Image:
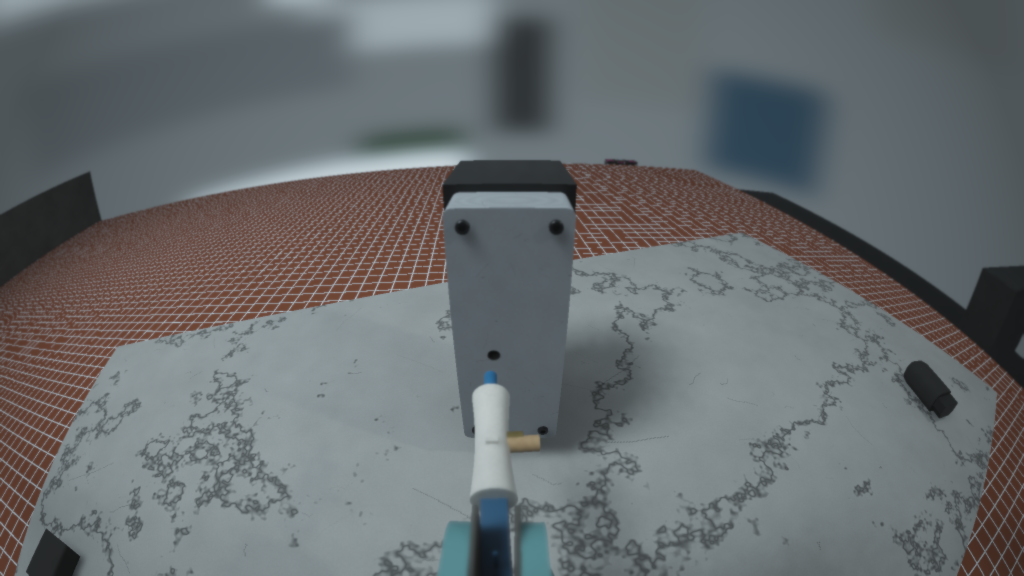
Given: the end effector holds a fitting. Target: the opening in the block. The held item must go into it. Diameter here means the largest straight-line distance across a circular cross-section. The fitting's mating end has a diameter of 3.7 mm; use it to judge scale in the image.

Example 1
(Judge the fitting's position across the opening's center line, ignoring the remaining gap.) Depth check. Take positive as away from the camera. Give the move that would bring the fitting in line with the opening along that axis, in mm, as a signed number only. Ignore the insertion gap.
+5.0

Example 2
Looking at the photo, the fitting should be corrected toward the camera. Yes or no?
No

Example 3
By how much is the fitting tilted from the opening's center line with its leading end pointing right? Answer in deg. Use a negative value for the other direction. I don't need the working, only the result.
-3

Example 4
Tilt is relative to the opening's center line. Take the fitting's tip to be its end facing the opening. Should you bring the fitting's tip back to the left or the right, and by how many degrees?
The right, 3°

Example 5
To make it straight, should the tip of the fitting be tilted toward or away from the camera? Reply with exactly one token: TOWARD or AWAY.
TOWARD

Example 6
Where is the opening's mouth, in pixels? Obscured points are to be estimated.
(493, 355)

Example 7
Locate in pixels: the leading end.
(490, 375)

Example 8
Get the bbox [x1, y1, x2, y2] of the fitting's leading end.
[484, 370, 496, 380]

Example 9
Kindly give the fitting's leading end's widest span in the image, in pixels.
13

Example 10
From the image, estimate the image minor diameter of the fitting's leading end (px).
10

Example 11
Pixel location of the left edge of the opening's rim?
(487, 355)

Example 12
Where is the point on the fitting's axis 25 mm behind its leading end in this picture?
(492, 439)

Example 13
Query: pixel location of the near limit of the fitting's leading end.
(490, 370)

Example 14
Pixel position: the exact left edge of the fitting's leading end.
(484, 375)

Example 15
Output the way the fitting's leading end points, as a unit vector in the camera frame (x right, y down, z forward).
[-0.06, -0.46, 0.89]

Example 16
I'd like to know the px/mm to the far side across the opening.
2.3

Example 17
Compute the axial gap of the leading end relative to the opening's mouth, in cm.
1.58

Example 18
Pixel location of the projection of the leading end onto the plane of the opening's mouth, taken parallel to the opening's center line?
(492, 343)

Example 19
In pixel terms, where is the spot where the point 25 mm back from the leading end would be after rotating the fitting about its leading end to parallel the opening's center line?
(486, 441)

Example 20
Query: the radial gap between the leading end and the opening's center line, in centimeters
0.51
